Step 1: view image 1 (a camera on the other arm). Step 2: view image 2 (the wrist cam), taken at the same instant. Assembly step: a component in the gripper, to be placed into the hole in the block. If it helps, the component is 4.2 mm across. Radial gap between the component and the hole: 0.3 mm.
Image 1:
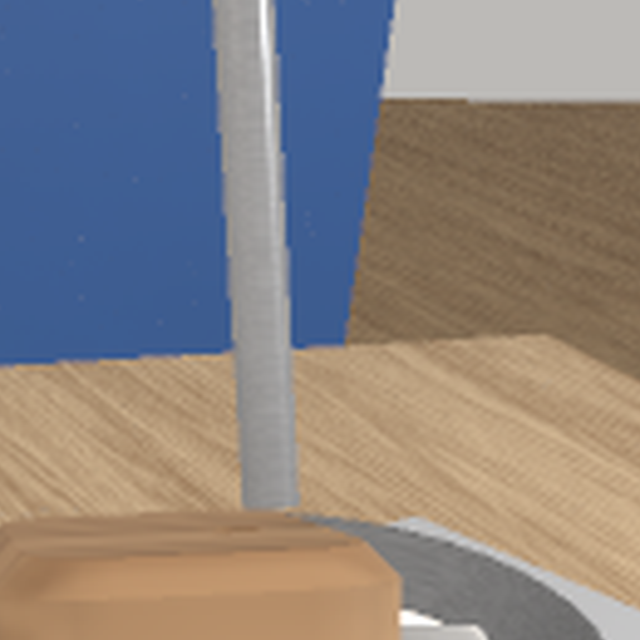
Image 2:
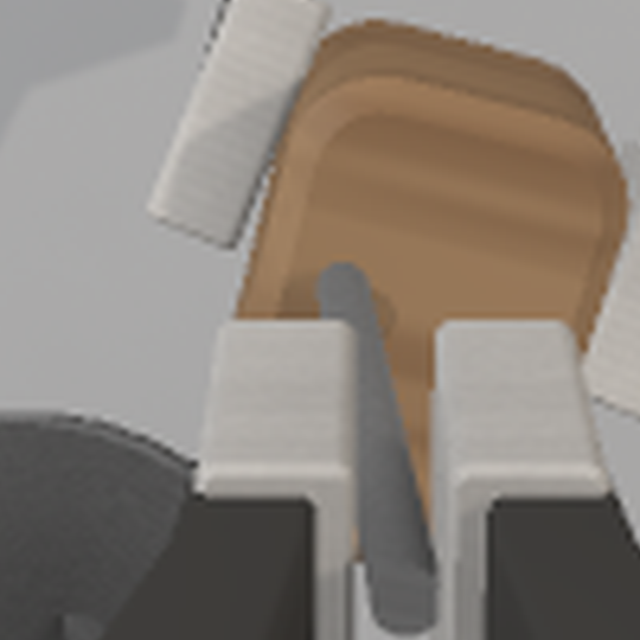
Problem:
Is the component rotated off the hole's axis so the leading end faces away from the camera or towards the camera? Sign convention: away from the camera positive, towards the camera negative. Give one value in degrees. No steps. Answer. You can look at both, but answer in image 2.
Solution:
+1
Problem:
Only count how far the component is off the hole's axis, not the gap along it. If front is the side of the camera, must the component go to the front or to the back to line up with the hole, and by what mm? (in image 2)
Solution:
To the back, 3.1 mm.
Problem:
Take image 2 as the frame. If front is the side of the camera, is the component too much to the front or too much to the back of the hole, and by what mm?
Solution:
Too much to the front, 3.1 mm.
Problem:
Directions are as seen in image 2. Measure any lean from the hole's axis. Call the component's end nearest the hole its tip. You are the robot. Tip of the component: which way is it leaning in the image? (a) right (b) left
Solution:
b
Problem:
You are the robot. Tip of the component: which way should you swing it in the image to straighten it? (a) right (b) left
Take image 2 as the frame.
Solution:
a
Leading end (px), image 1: [271, 506]
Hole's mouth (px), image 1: [230, 530]
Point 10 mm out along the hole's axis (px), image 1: [227, 392]
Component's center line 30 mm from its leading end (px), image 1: [247, 68]
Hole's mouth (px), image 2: [366, 316]
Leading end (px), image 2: [342, 287]
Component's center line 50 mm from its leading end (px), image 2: [391, 521]
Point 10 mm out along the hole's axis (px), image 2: [367, 357]
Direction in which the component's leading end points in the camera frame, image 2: [-0.05, -0.37, 0.93]
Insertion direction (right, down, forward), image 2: [0.01, -0.39, 0.92]
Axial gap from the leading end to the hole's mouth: 1.8 mm
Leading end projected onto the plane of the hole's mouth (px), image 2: [342, 280]
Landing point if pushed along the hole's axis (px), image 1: [271, 531]
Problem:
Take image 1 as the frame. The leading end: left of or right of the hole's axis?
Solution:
Right
